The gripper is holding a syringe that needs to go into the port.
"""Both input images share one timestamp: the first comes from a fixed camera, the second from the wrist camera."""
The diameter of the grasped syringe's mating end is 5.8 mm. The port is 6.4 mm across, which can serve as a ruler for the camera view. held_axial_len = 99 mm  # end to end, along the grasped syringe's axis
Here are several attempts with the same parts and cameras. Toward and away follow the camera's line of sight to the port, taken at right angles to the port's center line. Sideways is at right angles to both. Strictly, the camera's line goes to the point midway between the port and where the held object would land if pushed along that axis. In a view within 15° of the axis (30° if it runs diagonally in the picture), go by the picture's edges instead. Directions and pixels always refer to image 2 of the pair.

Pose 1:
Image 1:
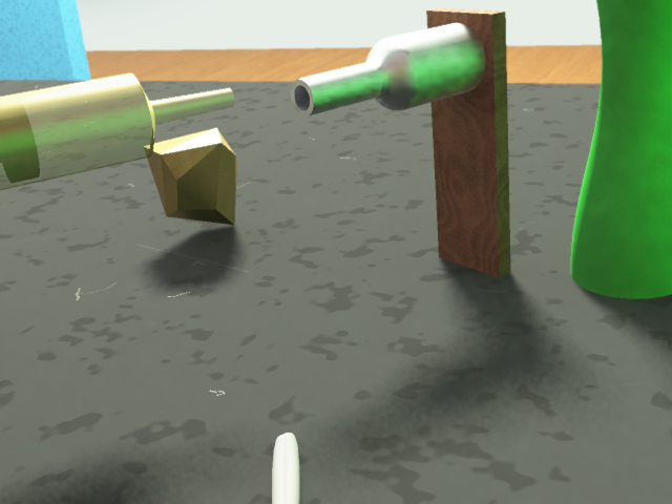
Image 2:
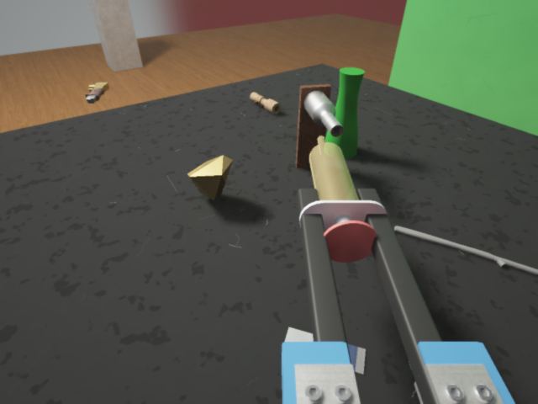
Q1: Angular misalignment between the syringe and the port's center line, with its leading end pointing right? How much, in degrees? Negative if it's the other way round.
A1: 8
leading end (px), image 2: (320, 138)
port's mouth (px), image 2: (337, 130)
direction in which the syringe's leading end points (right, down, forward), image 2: [0.00, -0.62, 0.79]
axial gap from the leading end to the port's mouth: 11 mm

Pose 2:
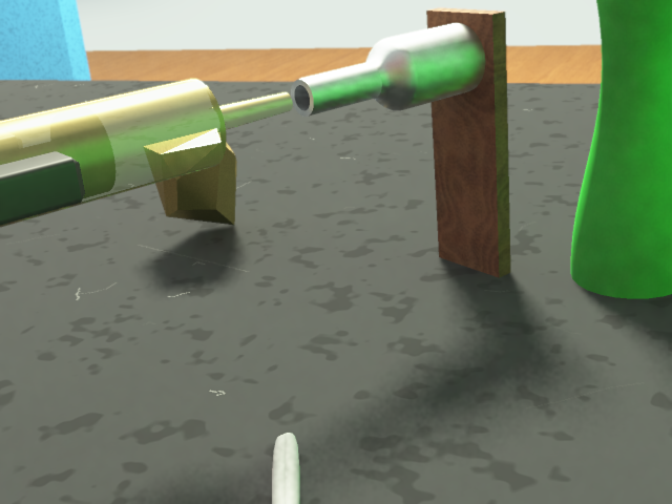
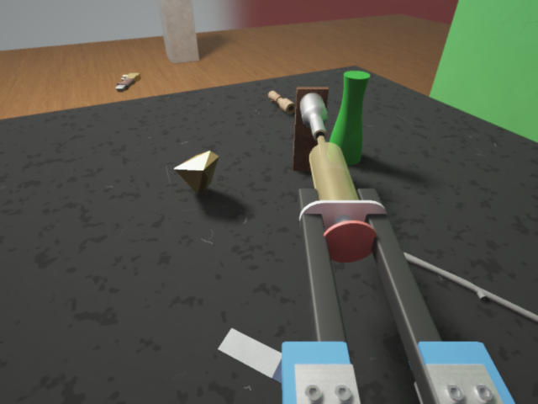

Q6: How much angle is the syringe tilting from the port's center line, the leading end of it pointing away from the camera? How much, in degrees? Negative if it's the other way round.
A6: 0

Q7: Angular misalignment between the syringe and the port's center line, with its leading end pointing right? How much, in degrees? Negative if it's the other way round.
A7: 0
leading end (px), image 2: (320, 138)
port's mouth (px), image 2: (320, 135)
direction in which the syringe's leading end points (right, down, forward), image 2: [0.00, -0.62, 0.79]
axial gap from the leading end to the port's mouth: 5 mm

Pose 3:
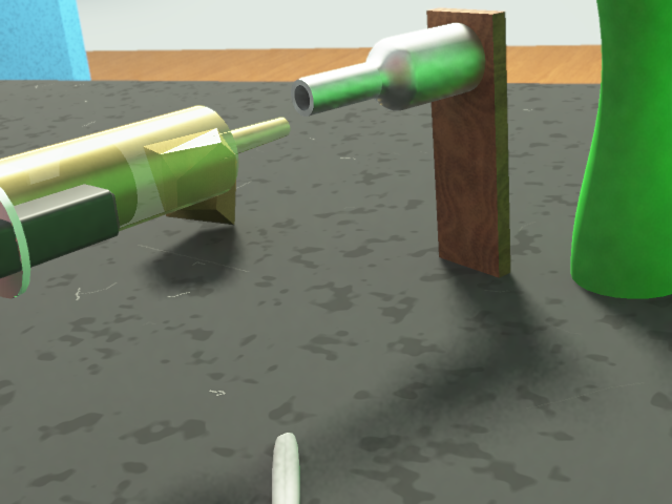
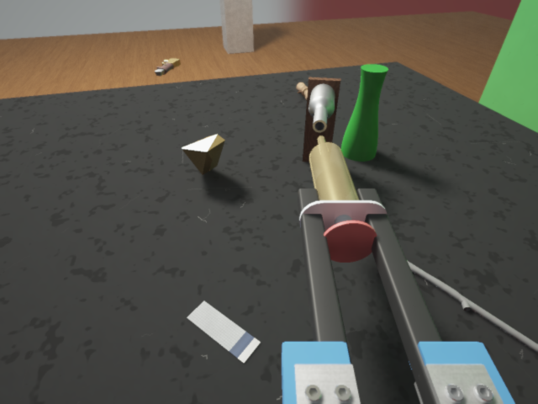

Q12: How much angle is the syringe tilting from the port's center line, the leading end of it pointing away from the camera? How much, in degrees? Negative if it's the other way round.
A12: 1

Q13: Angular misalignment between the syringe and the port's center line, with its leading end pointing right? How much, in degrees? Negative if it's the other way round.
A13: -10
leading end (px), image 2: (320, 138)
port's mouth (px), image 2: (319, 126)
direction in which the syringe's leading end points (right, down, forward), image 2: [0.00, -0.62, 0.79]
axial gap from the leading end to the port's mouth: 8 mm
